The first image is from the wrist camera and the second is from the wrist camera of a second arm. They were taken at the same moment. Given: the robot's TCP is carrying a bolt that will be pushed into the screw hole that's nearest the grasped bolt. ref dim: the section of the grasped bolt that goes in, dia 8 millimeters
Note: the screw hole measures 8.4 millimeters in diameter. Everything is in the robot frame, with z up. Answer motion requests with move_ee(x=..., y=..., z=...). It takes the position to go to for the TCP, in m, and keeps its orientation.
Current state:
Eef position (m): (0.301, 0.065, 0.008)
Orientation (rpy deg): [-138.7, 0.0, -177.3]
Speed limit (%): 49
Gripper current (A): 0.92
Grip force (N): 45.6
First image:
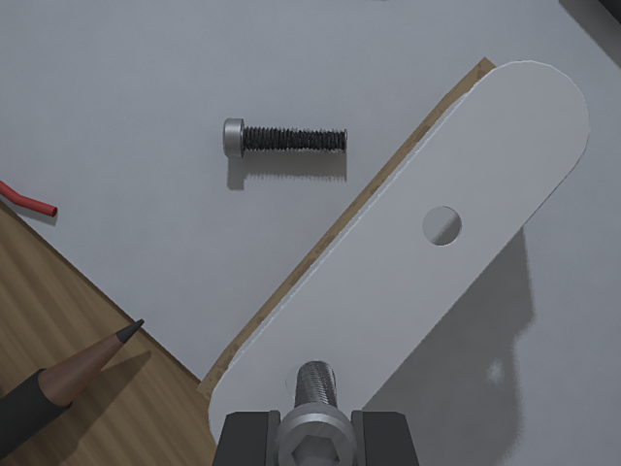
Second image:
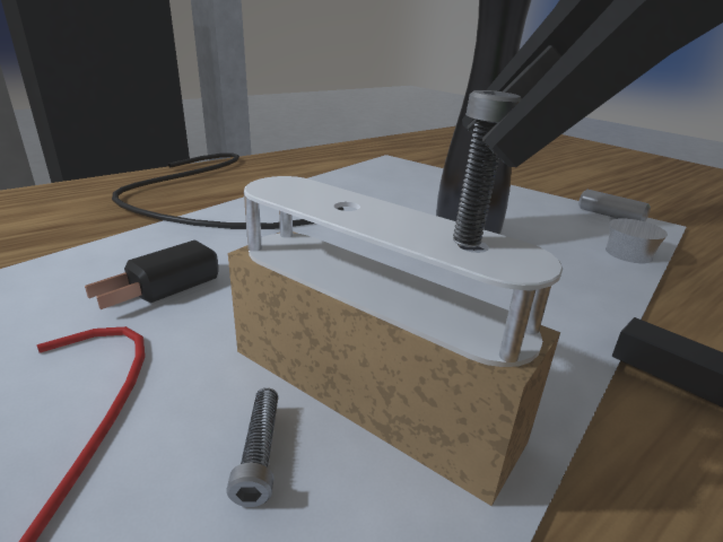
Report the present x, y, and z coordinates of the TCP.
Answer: (0.301, 0.065, 0.008)
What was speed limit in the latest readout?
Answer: 49%
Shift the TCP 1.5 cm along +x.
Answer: move_ee(x=0.316, y=0.065, z=0.008)
